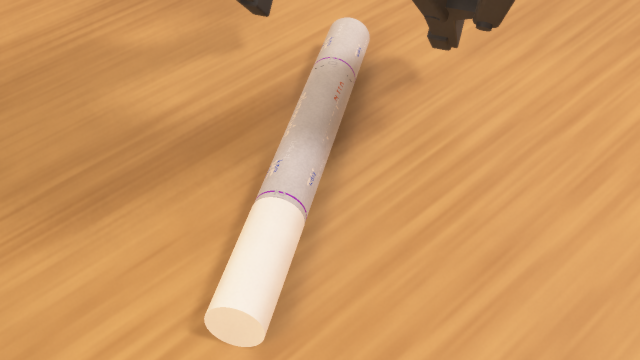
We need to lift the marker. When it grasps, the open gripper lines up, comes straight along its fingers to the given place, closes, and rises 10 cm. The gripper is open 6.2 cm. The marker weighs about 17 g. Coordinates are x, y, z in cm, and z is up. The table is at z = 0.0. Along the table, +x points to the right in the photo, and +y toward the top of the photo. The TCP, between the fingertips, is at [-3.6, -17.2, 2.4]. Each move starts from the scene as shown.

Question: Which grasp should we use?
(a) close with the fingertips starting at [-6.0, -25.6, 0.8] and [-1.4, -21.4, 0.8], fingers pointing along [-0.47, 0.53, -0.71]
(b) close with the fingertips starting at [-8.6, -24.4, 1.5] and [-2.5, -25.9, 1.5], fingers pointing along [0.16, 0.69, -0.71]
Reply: (b)

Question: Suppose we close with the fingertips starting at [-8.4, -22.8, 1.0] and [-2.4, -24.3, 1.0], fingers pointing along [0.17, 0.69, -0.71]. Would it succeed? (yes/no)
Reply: yes

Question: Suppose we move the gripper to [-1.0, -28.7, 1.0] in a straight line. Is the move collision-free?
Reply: No.

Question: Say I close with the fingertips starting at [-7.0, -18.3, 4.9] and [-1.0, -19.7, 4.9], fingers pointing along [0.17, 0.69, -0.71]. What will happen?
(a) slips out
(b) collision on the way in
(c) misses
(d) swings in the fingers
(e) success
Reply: c

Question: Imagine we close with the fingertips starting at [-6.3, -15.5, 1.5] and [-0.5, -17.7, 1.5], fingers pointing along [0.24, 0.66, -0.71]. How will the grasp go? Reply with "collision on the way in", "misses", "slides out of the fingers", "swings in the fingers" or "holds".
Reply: holds

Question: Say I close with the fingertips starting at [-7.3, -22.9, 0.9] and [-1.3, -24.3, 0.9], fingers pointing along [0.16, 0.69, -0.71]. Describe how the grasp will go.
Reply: It's held firmly, and lifts cleanly.
